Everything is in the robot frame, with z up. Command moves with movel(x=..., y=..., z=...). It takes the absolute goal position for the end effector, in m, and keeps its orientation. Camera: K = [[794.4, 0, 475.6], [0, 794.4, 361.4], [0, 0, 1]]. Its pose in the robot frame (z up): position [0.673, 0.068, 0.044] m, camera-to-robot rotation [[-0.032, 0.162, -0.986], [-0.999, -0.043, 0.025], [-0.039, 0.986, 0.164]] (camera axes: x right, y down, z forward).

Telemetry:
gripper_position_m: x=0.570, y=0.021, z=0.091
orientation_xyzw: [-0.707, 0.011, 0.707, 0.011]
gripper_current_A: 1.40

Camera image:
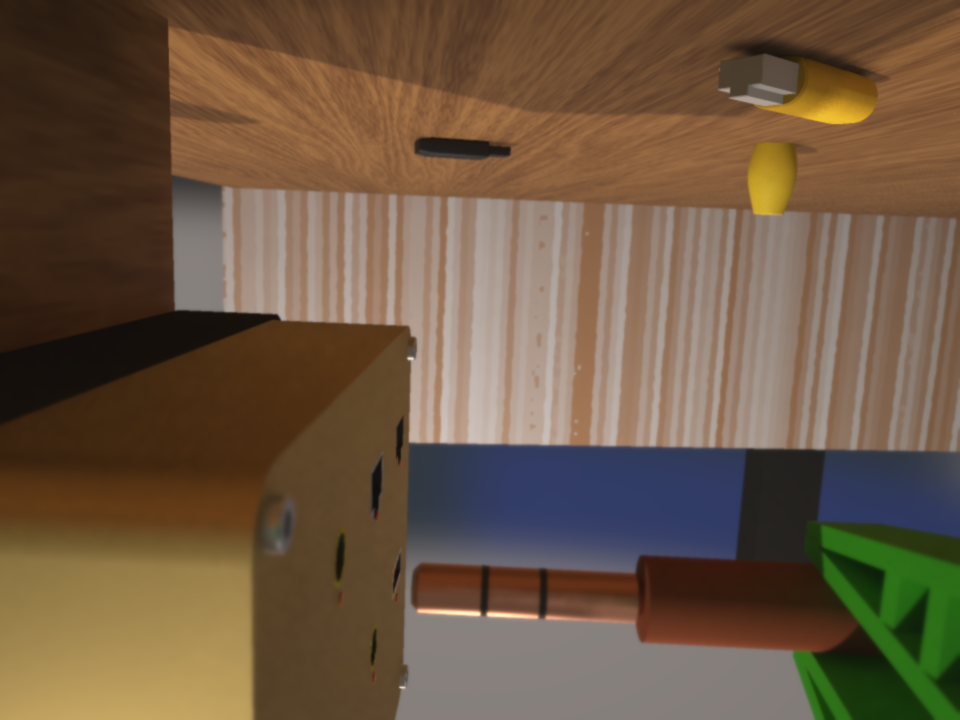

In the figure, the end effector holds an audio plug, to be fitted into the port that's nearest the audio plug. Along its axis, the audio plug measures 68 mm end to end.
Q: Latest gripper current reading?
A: 1.40 A
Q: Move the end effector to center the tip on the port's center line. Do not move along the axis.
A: movel(x=0.565, y=0.021, z=0.089)
